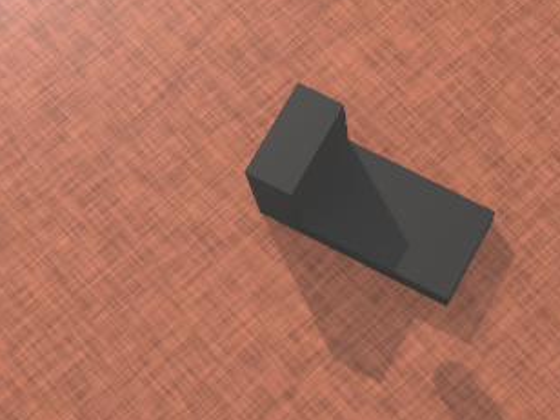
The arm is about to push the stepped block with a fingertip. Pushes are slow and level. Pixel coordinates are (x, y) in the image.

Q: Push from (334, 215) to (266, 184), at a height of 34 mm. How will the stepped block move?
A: It slides, and turns clockwise by about 25° (seen from above).
